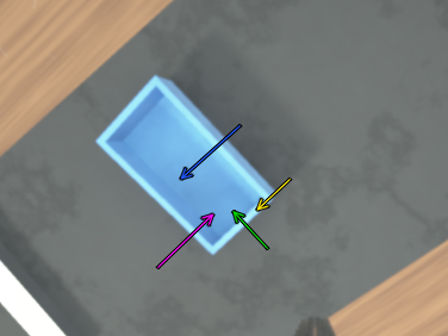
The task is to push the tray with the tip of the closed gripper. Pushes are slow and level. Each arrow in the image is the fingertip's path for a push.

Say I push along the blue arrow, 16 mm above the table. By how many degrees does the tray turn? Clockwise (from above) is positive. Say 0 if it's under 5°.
0
